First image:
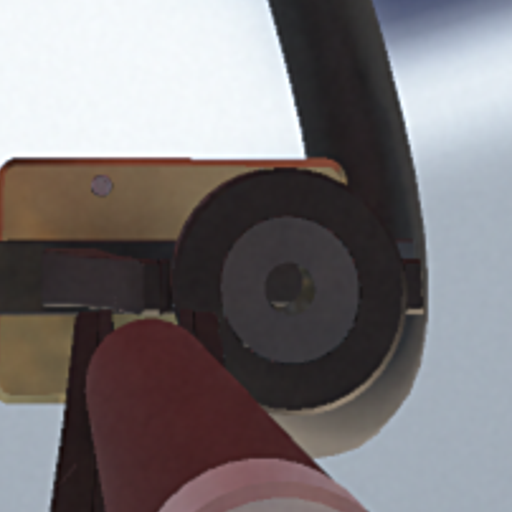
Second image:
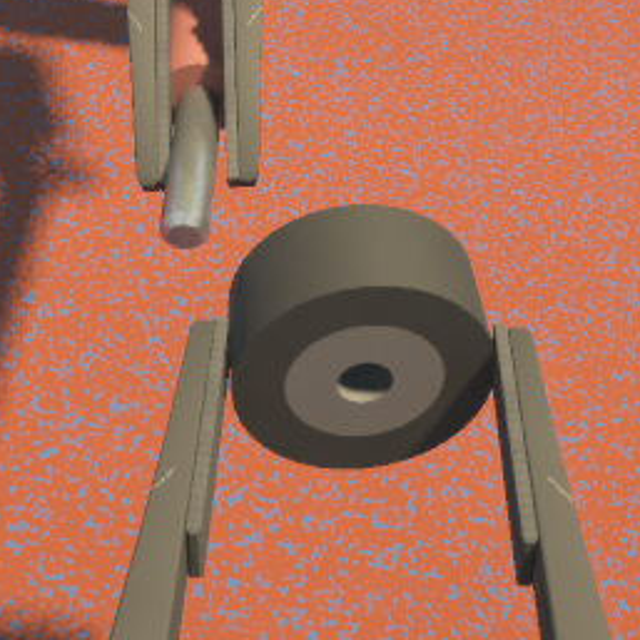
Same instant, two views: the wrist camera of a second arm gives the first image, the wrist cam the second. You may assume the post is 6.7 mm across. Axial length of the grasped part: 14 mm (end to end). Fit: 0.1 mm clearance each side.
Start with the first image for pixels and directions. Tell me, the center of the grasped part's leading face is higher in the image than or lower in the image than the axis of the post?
Higher

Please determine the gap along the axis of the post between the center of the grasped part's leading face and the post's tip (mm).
2 mm

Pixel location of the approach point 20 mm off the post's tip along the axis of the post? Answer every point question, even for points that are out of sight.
(123, 335)

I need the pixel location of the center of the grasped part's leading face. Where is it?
(289, 288)

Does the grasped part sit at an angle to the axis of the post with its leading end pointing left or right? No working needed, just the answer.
Left

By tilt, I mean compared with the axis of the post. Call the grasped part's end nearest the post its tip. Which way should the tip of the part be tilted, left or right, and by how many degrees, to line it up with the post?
Right, 4.5 degrees

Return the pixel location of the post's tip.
(132, 352)

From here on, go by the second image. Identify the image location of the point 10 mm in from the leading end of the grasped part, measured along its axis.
(360, 355)

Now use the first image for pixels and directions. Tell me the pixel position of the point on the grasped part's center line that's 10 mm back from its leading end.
(282, 282)

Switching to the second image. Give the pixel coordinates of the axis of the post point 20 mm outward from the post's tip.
(169, 364)

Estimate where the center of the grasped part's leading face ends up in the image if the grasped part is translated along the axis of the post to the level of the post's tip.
(350, 278)

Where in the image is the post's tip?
(184, 237)

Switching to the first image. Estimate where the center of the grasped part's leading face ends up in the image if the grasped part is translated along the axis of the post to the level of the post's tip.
(293, 290)

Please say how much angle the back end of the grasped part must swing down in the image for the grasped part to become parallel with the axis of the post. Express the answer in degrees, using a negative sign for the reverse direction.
0.4

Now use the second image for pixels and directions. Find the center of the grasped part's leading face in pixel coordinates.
(351, 292)

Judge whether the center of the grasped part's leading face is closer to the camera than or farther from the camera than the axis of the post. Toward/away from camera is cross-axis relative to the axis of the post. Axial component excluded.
Farther

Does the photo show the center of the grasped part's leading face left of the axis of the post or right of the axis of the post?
Right

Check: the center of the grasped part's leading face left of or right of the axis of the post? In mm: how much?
Right, 22 mm
